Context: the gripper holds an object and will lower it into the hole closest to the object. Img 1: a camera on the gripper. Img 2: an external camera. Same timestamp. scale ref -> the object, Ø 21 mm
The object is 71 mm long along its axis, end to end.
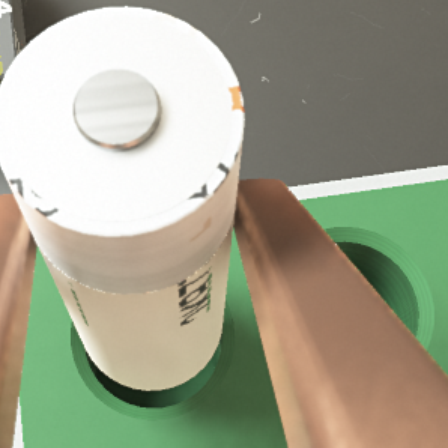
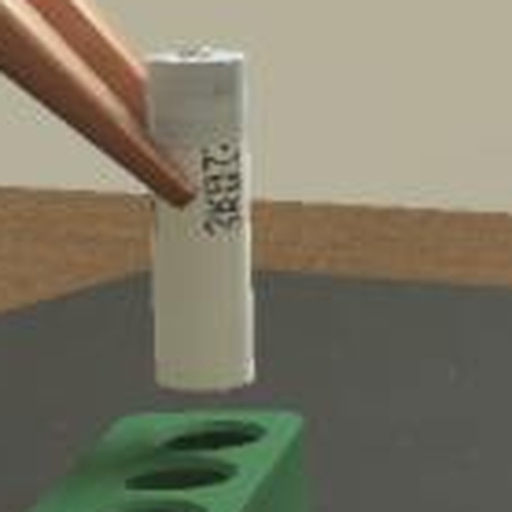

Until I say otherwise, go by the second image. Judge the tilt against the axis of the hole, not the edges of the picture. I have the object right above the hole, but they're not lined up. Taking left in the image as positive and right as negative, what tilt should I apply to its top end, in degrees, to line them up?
2°
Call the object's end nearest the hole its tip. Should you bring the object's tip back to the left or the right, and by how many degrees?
The right, 2°
